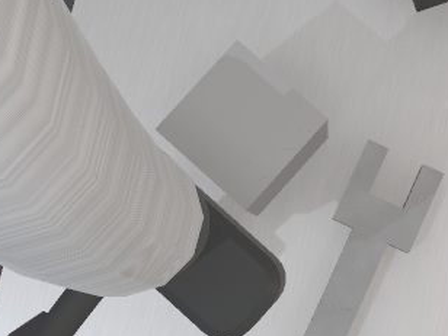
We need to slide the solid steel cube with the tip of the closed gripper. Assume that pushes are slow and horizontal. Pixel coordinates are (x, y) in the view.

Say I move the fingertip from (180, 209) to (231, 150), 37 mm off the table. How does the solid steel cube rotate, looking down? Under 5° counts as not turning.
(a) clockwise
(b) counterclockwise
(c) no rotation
c
